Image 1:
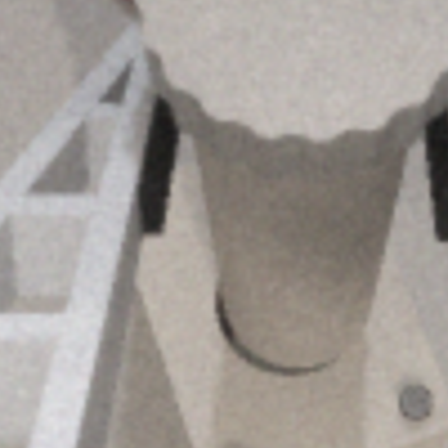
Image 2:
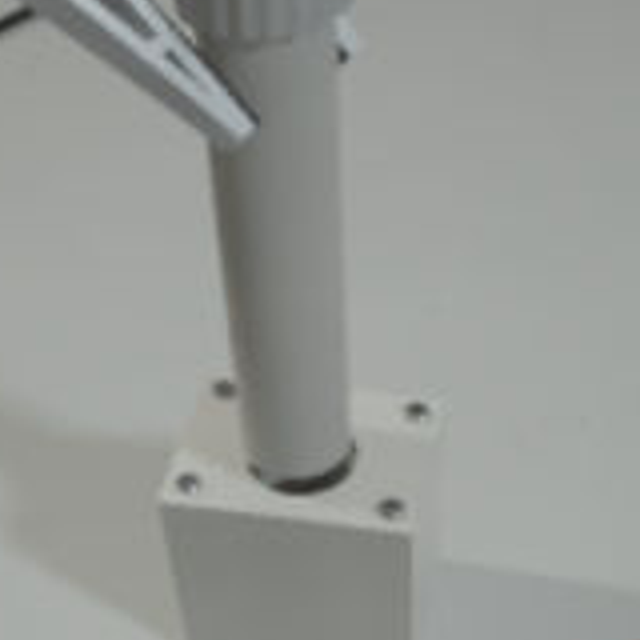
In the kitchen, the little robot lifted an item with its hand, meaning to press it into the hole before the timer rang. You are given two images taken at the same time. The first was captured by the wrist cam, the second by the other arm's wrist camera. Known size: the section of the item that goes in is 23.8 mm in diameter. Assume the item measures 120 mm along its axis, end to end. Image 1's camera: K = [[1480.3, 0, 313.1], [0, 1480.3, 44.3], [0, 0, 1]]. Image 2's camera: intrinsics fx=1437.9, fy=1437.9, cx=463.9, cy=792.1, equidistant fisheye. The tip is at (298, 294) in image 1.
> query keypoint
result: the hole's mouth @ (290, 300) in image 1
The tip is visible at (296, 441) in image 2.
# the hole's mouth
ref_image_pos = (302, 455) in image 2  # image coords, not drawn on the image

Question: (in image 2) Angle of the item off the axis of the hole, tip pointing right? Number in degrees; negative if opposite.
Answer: 0.0
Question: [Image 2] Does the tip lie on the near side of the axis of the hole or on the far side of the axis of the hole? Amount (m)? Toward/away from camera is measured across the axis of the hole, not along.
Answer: 0.0009 m to the near side
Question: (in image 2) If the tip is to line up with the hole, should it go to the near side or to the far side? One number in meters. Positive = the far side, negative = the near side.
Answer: +0.0009
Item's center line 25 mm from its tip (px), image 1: (299, 255)
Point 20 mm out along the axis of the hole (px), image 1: (290, 270)
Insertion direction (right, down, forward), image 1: [-0.02, 0.38, 0.92]
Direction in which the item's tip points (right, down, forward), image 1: [-0.02, 0.38, 0.92]
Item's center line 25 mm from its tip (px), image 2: (289, 357)
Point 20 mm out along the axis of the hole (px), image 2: (297, 390)
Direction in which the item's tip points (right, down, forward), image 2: [-0.03, 0.50, 0.86]
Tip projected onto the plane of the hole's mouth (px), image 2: (298, 458)
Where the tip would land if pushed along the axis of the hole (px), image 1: (298, 301)
